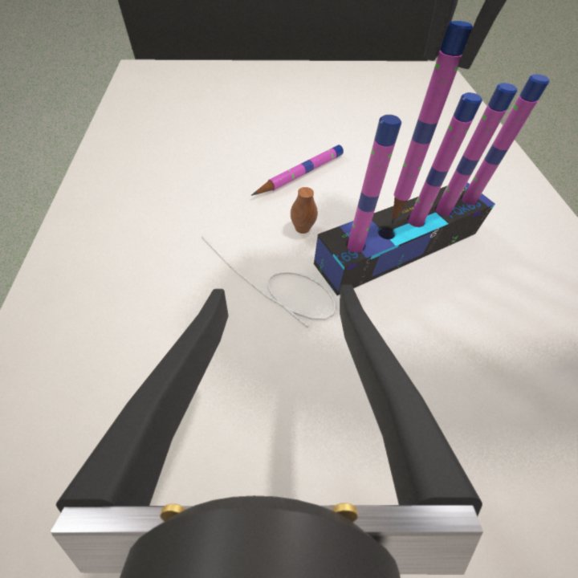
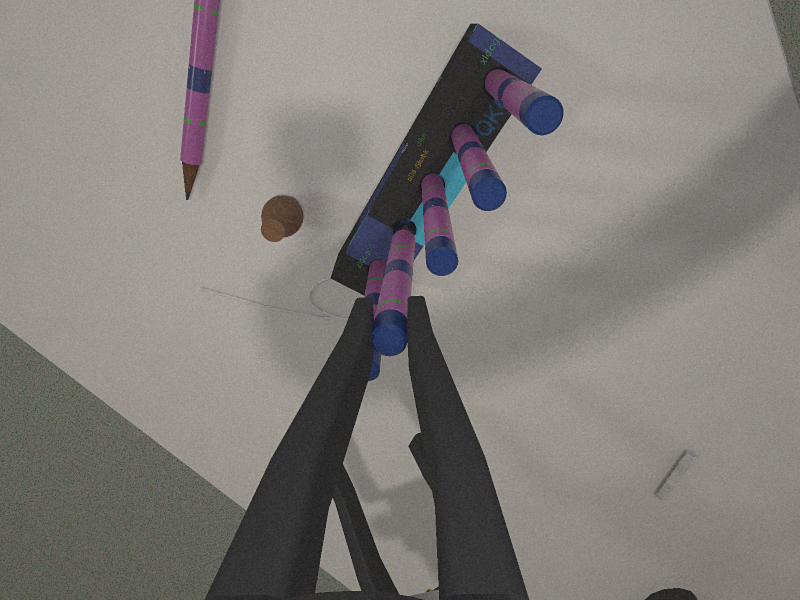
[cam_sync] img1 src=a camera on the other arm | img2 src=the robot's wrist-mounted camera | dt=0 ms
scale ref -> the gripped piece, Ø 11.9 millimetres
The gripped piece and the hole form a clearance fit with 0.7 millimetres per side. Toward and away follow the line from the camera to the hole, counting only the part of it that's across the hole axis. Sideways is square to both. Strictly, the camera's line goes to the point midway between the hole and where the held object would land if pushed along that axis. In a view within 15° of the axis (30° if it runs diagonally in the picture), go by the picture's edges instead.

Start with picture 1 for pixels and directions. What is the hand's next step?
Swing the gripped piece's tail end 4 degrees closer to the camera, pivoting on its leading end. Shift the gripped piece 1 mm left and 5 mm closer to the camera. Then guide it straight in.
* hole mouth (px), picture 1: (387, 232)
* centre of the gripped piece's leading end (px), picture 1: (392, 223)
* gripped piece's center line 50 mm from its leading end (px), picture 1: (413, 162)
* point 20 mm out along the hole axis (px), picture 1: (394, 212)
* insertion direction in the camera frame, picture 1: [-0.03, 0.58, 0.81]
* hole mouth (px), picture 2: (404, 230)
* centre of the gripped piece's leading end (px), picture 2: (405, 226)
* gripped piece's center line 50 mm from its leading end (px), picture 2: (400, 259)
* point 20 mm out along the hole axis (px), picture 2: (404, 244)
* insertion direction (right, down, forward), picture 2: [0.02, -0.50, 0.87]
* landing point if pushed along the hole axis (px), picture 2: (405, 222)
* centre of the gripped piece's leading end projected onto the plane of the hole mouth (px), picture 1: (390, 229)
